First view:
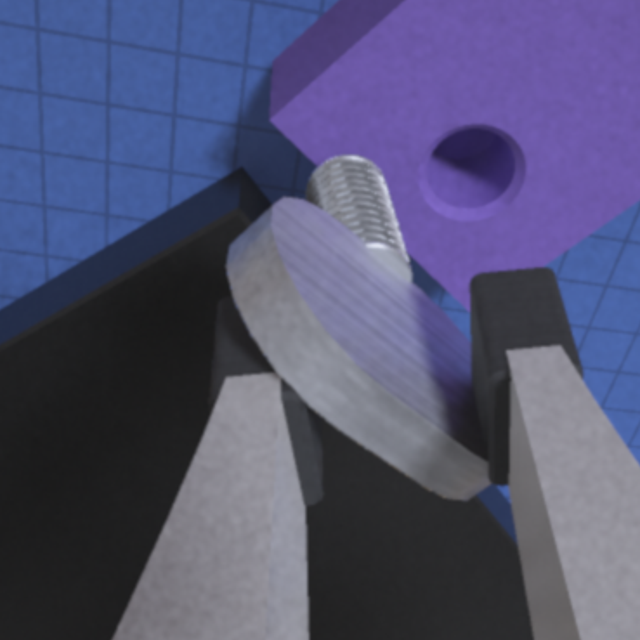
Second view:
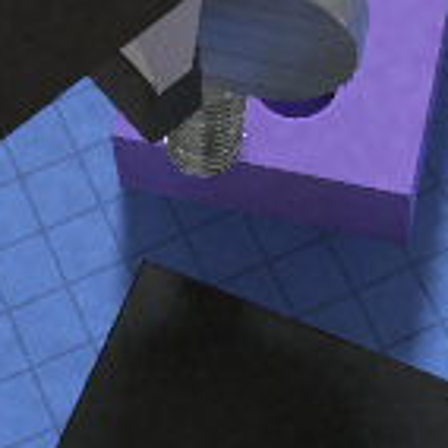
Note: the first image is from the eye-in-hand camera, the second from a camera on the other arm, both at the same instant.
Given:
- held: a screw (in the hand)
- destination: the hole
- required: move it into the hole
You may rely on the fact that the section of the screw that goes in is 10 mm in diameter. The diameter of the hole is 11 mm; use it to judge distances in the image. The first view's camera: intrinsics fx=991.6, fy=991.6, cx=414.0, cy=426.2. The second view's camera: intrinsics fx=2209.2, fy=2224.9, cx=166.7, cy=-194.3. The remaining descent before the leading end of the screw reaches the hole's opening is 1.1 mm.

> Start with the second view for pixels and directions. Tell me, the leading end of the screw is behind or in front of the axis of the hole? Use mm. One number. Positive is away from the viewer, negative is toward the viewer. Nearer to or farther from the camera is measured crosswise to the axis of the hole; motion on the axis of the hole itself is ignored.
-9.3
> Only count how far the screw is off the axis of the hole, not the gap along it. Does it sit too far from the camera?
No.
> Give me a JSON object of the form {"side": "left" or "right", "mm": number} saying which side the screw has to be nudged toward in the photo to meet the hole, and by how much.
{"side": "right", "mm": 12.4}
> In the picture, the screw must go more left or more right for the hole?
More right
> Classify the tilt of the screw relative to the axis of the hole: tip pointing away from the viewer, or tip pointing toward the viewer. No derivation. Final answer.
toward
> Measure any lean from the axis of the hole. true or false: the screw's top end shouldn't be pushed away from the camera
true
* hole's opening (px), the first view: (472, 174)
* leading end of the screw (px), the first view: (346, 189)
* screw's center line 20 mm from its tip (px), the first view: (369, 286)
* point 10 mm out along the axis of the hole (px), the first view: (482, 219)
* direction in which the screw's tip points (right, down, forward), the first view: [-0.17, -0.68, 0.71]
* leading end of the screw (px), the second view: (203, 143)
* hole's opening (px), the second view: (296, 75)
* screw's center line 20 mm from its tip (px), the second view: (207, 61)
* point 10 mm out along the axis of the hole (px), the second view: (295, 38)
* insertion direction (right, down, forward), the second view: [0.06, 0.56, 0.83]
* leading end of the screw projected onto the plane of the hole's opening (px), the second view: (203, 147)
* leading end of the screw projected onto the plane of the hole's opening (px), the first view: (345, 185)
